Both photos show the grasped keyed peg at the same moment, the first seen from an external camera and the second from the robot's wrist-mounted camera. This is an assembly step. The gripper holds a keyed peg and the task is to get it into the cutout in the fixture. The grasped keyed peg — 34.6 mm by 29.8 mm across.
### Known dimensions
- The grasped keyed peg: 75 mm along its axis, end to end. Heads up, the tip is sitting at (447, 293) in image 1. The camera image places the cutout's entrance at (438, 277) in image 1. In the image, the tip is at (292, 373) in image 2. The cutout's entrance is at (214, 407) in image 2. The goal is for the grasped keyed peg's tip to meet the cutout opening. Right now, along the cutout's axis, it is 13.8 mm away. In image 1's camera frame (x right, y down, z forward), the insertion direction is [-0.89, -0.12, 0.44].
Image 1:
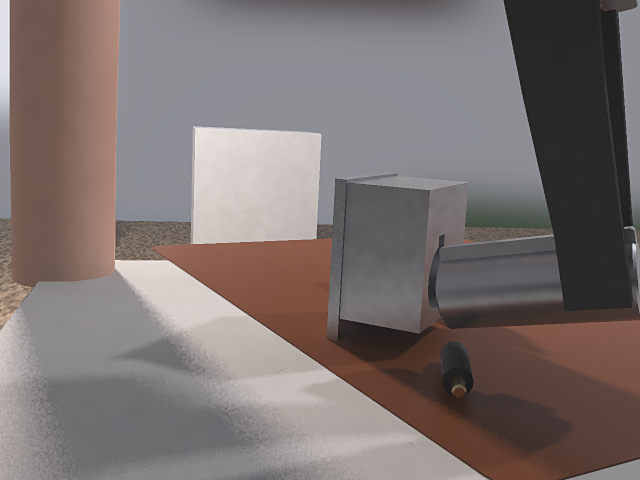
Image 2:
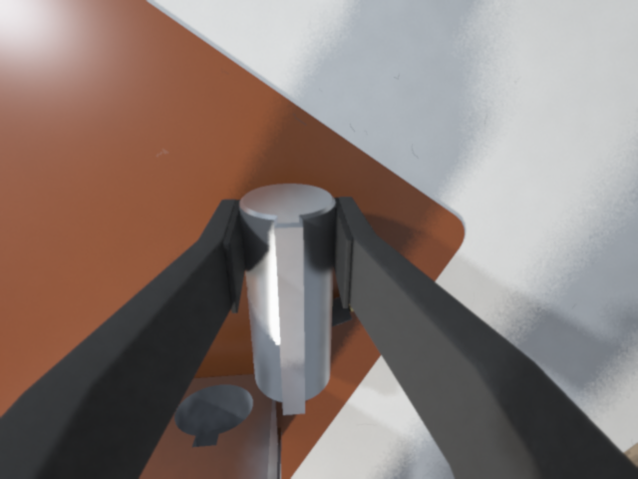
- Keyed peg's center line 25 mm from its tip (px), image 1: (506, 289)
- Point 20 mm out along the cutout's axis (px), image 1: (481, 283)
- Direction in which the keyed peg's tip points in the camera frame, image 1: [-0.87, 0.10, 0.48]
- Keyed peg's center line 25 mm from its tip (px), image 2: (291, 323)
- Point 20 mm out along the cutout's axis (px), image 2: (210, 363)
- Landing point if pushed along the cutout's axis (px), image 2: (294, 403)
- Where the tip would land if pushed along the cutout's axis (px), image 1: (416, 288)
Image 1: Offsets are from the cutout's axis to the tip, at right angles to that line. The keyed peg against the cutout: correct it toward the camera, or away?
away
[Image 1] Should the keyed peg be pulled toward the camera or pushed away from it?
pushed
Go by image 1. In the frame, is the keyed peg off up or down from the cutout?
down
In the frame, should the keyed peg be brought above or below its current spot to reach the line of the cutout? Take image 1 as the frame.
Above
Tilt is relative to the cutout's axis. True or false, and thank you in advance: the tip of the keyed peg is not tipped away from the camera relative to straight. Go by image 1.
False
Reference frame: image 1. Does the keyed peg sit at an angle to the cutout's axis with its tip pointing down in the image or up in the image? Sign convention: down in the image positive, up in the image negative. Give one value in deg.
13
